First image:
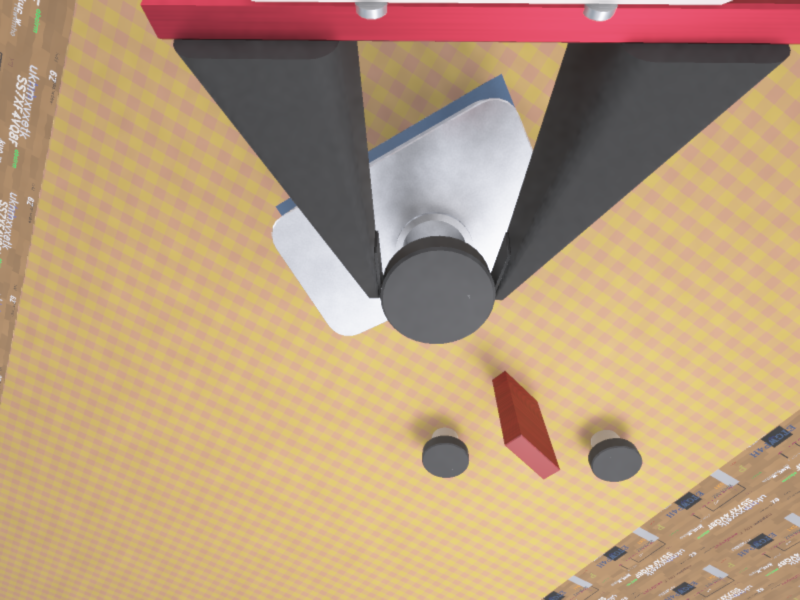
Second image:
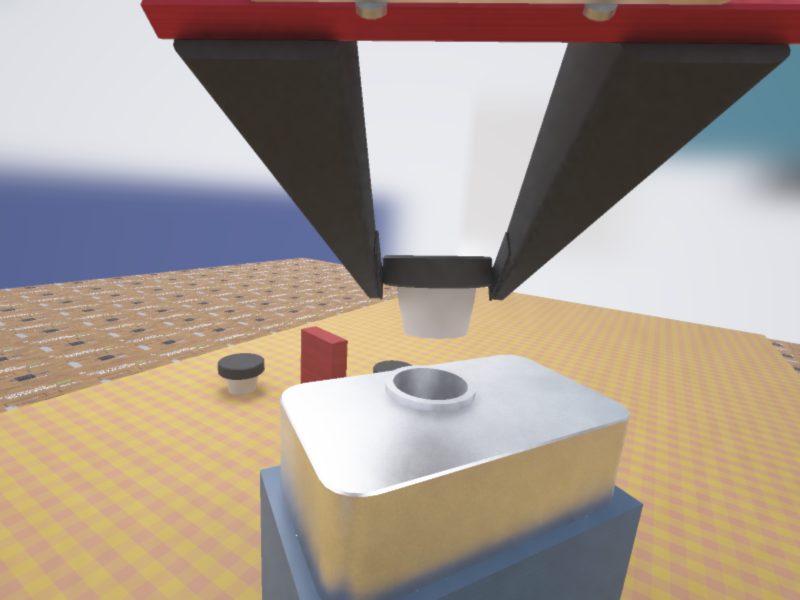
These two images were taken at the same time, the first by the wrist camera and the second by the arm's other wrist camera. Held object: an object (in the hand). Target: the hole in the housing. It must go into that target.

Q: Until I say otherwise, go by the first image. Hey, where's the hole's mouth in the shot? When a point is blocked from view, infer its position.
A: [434, 252]
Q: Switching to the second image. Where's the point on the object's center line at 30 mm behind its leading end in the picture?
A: [436, 258]
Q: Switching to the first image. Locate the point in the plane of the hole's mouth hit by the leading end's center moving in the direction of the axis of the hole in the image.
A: [434, 246]
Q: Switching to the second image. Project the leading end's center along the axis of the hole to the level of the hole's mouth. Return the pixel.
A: [430, 385]
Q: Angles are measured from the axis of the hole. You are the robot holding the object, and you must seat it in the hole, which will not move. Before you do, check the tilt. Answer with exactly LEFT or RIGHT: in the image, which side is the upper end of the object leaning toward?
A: LEFT
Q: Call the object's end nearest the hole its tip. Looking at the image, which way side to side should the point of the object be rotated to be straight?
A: Left
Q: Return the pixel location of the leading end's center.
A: [435, 332]
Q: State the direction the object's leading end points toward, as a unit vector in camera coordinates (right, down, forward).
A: [-0.01, 0.99, 0.11]
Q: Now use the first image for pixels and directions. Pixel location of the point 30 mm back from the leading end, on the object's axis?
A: [437, 299]
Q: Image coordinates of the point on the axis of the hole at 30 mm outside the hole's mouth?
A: [433, 274]
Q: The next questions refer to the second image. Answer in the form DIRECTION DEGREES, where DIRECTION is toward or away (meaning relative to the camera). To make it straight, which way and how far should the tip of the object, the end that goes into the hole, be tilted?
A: away 7
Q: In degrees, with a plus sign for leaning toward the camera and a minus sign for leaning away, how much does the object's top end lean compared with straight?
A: -7°
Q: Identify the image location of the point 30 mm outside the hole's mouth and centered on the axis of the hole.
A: [436, 314]
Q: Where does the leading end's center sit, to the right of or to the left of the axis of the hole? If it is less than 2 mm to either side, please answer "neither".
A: neither
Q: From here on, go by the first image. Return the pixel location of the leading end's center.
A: [434, 262]
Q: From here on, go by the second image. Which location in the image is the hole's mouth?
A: [430, 382]
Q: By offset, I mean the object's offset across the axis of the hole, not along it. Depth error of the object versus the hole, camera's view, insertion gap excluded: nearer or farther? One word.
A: nearer
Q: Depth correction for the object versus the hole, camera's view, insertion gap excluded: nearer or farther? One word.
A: farther
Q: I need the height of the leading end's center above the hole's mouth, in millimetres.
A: 23 mm
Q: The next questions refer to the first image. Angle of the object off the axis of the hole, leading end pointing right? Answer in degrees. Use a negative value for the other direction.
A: -3
